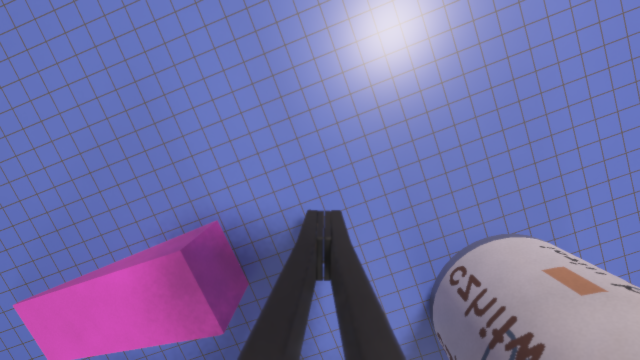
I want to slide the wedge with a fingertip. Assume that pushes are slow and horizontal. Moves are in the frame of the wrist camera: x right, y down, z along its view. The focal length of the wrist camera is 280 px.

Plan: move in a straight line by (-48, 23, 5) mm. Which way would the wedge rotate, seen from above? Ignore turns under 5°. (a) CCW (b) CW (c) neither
c

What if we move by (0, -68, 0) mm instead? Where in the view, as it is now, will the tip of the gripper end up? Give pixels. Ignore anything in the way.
(323, 59)

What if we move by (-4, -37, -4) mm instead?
(314, 135)

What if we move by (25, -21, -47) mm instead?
(432, 174)
